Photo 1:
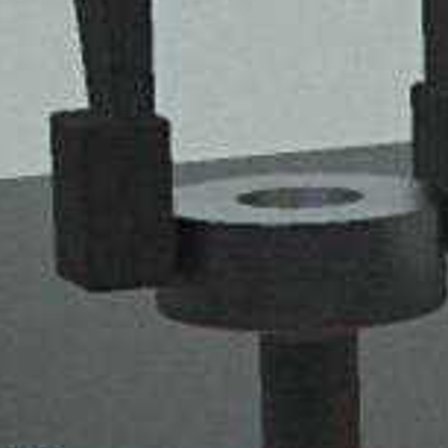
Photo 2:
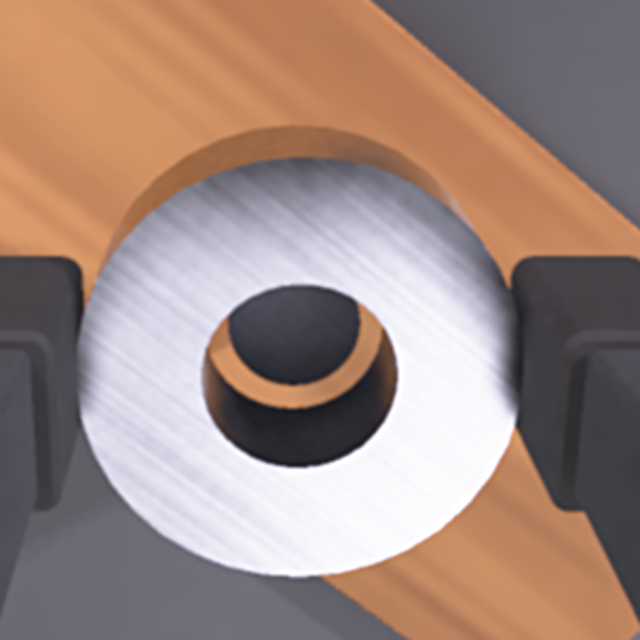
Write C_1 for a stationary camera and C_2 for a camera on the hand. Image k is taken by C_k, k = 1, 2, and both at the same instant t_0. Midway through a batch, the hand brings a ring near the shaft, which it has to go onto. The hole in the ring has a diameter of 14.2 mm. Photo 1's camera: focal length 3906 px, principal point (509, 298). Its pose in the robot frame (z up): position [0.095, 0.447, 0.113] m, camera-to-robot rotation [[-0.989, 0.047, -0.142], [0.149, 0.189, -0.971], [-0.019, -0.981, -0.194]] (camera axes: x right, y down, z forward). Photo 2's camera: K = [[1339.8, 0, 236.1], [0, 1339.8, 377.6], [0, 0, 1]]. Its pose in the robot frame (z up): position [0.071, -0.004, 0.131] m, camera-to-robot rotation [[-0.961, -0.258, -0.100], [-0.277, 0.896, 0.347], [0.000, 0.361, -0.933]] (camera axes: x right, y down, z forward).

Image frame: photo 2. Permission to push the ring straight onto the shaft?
Yes. It's lined up and straight, so guide it straight on.
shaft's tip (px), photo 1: (308, 331)
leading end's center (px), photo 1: (302, 304)
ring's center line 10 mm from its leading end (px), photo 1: (299, 214)
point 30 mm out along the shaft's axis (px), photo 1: (300, 60)
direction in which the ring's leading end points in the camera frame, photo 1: [0.02, 0.98, 0.19]
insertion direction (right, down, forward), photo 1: [0.02, 0.98, 0.19]
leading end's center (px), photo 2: (293, 325)
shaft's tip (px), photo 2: (294, 324)
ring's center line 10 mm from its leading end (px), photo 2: (298, 369)
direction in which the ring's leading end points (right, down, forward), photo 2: [0.00, -0.36, 0.93]
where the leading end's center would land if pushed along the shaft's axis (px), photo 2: (291, 313)
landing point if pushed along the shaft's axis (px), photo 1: (303, 330)

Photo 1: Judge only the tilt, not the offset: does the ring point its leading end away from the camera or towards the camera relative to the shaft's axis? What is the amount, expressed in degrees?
0 deg
